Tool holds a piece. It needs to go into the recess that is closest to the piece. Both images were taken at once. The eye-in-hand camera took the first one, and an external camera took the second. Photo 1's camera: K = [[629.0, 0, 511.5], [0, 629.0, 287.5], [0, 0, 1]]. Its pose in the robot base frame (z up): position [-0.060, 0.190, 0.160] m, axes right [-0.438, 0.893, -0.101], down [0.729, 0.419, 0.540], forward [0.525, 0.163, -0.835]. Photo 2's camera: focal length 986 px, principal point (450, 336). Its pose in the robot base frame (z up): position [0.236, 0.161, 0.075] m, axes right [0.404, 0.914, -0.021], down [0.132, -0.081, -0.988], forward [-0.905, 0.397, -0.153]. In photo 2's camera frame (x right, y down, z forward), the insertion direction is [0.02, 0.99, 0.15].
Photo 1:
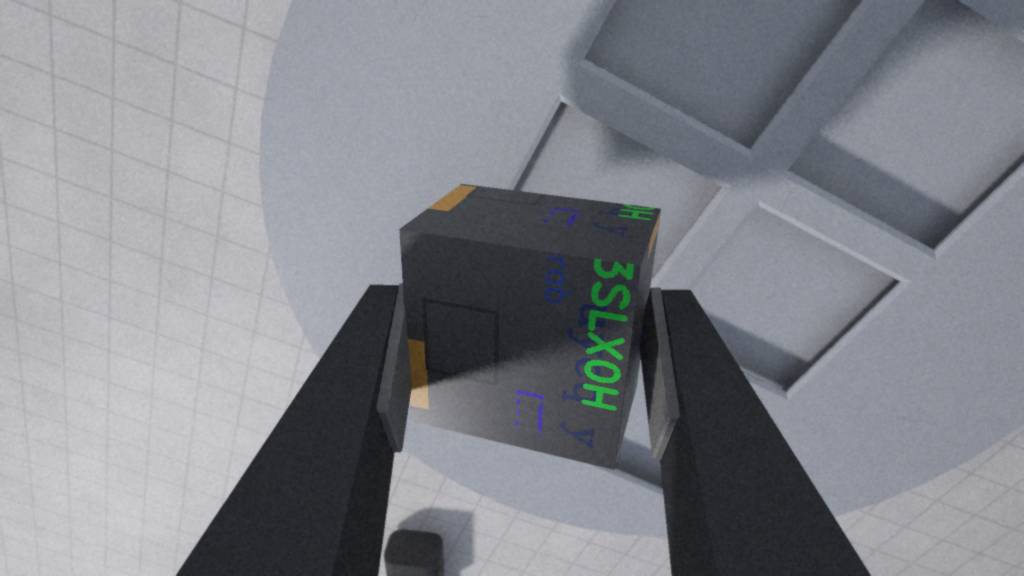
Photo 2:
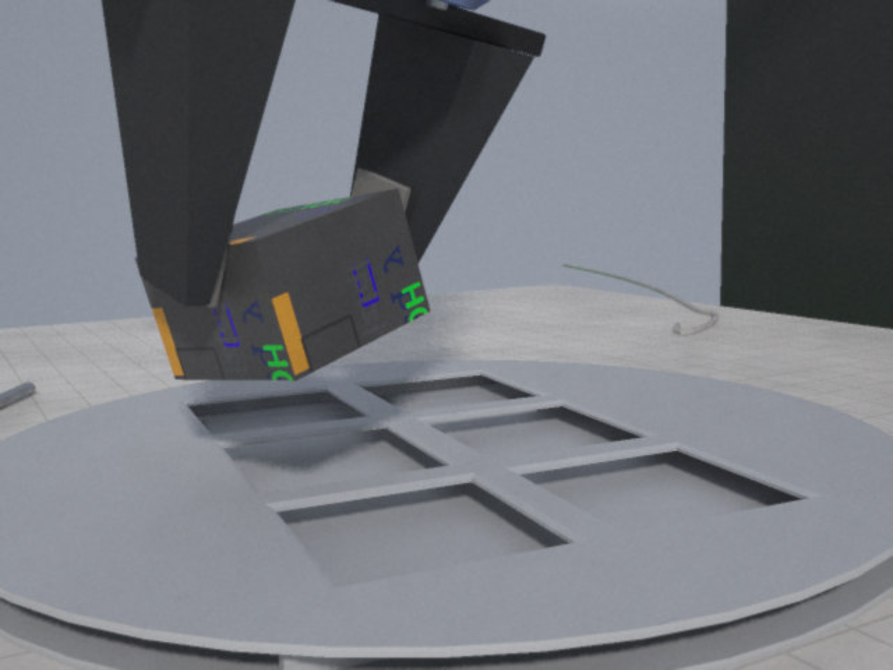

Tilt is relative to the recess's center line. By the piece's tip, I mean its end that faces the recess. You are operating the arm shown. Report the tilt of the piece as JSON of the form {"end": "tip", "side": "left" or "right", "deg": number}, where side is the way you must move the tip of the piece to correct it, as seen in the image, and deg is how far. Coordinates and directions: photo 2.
{"end": "tip", "side": "left", "deg": 14}

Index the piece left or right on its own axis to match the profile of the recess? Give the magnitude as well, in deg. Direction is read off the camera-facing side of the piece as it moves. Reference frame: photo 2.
Left, 26 degrees

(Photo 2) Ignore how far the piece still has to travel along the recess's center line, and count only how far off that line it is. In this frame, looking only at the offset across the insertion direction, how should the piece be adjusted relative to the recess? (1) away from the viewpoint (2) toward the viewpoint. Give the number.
1

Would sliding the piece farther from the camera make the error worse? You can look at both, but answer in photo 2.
No

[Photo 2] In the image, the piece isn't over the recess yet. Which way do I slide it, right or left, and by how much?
Right, 5 mm

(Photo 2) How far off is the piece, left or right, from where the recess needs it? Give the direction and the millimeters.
5 mm left

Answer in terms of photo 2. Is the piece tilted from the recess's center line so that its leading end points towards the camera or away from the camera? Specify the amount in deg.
Away, 4 degrees

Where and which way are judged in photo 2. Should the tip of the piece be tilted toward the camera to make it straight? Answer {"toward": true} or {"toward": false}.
{"toward": true}
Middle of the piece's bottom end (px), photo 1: (551, 287)
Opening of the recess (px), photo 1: (596, 220)
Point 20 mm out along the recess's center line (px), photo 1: (597, 258)
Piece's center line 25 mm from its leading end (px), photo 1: (518, 340)
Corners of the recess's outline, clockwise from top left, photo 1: (561, 102), (723, 188), (625, 317), (481, 249)
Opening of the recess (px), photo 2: (330, 452)
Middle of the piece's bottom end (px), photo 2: (303, 345)
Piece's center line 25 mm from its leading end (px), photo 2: (273, 243)
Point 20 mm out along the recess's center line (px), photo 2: (327, 374)
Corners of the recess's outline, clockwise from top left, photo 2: (220, 442), (385, 422), (452, 463), (261, 490)
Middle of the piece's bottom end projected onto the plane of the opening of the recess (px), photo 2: (308, 463)
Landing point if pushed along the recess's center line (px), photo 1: (556, 229)
